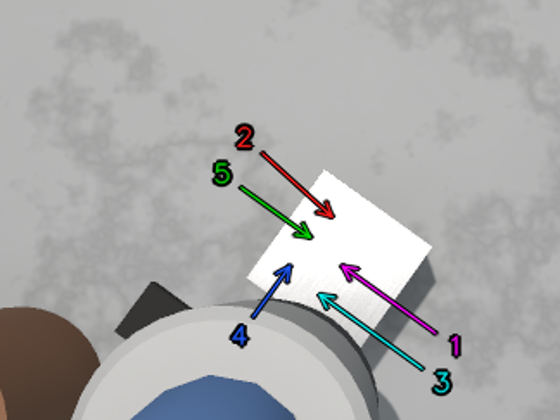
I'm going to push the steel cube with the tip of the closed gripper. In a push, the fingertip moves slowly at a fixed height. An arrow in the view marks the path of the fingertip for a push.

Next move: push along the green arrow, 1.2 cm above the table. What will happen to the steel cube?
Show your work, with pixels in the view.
The push goes from (240, 187) to (310, 237).
In the view, it goes mostly right.
The center of mass is at (343, 263).
The push's line passes through the center of mass.
Pushing right, through the center of mass, slides it with almost no turn.
Answer: It slides along with almost no turn.
